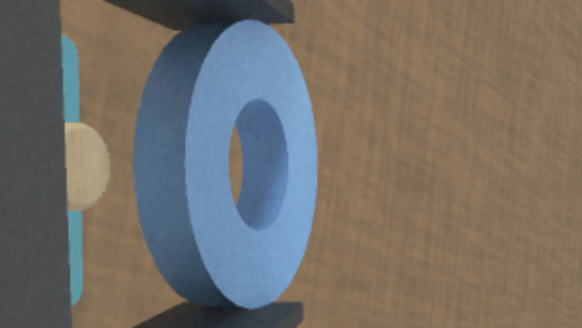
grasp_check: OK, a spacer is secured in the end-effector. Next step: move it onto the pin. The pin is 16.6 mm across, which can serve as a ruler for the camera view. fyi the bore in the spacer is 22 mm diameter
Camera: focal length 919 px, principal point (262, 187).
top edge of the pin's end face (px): (80, 128)
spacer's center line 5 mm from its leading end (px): (238, 164)
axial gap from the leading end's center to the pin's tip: 27 mm
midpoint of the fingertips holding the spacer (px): (238, 164)
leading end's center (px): (212, 165)

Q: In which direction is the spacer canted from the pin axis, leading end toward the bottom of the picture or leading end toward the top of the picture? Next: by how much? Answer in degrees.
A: 1° up

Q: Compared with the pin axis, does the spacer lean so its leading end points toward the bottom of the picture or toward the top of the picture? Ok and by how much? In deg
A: 1° up

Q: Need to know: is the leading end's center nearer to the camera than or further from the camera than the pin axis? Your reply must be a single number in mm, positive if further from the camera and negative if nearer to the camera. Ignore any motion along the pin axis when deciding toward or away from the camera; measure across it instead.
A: 6

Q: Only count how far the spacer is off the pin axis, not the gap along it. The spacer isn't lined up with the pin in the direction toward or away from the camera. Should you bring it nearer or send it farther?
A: Nearer
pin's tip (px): (81, 166)
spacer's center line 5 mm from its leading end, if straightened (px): (234, 164)

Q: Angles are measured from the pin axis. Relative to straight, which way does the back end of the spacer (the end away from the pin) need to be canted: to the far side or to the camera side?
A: Camera side

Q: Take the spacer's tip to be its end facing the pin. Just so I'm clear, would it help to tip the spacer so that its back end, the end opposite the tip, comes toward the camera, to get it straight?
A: Yes
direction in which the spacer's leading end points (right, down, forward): [-0.89, 0.00, 0.45]
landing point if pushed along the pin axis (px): (104, 168)
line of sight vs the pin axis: 41°
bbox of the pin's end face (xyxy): [51, 128, 109, 204]
